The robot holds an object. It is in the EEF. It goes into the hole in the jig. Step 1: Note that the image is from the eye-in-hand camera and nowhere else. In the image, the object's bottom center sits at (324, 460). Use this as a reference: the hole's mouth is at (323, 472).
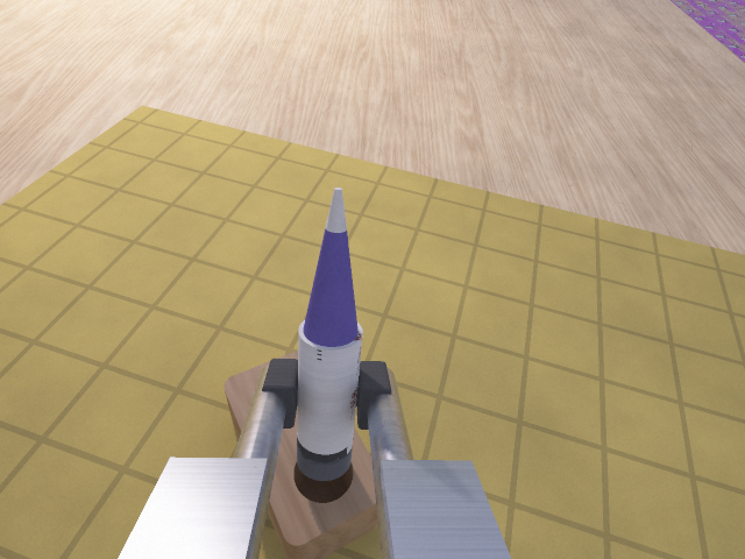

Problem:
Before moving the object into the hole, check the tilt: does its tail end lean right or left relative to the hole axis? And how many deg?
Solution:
right, 1°
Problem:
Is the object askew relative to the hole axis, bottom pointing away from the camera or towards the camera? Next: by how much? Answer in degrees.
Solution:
towards, 18°
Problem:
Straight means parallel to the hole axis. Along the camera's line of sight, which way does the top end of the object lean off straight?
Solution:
Away from the camera
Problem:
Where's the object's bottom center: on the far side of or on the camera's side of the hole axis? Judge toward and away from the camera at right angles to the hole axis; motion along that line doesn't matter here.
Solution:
far side
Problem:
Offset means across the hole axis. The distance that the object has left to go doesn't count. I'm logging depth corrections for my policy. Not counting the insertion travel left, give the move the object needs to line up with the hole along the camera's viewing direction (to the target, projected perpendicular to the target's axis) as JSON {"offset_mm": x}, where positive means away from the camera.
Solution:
{"offset_mm": -2}
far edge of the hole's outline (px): (324, 443)
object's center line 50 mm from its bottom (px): (330, 335)
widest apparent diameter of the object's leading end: 48 px
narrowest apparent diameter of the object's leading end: 39 px
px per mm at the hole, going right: 3.0
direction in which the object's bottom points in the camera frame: [-0.08, 0.87, 0.48]
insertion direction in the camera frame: [-0.09, 0.69, 0.72]
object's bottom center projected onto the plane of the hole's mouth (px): (323, 465)
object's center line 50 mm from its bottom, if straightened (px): (327, 377)
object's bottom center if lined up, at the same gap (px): (323, 467)
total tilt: 18°
